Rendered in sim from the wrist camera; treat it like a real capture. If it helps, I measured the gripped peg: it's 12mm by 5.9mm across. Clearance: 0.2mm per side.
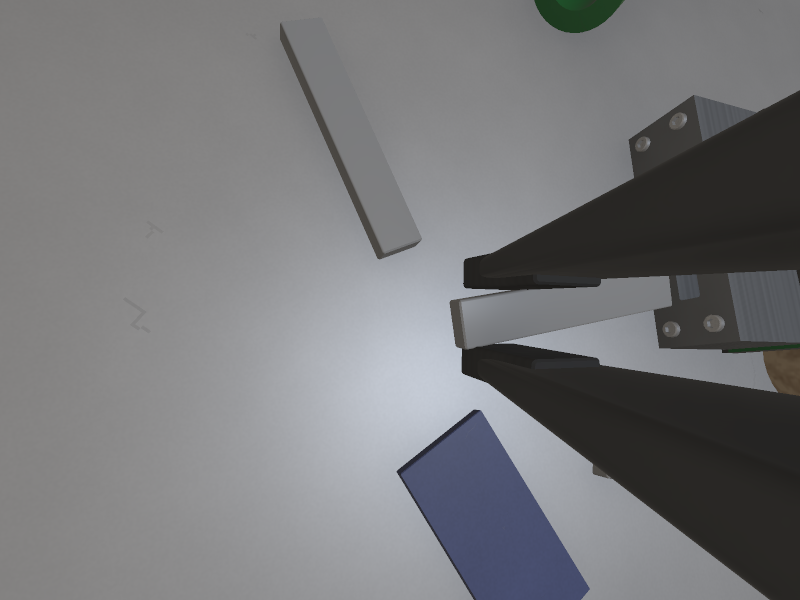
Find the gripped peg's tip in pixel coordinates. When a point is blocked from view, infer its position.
(661,286)

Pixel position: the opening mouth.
(686,279)

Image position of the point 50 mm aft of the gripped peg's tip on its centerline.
(519,312)

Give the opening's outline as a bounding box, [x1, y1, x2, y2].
[673, 256, 700, 300]

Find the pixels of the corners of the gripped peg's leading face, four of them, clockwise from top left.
(651,268), (667,266), (671,304), (655,304)

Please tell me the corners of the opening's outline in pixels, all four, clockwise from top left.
(673,262), (693,256), (700,296), (680,300)

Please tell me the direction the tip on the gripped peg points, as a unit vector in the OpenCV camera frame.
[0.94, -0.15, 0.31]

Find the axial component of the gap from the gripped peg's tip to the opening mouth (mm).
9.8 mm

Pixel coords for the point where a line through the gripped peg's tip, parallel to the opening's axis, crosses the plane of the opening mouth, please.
(685,288)

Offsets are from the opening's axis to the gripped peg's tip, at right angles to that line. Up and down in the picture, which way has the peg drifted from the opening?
Down

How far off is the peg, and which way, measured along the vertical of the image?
2.8 mm toward the bottom

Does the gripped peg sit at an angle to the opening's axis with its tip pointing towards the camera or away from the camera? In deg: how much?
away, 3°

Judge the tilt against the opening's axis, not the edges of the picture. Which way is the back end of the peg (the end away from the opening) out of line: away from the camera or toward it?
Toward it

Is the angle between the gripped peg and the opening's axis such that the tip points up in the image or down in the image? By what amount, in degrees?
up, 11°

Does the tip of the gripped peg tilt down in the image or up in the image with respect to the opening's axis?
up

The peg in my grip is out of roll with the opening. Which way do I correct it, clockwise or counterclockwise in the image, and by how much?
Counterclockwise, by 11°.

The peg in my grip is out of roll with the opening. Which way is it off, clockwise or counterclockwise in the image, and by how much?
Clockwise, by 11°.
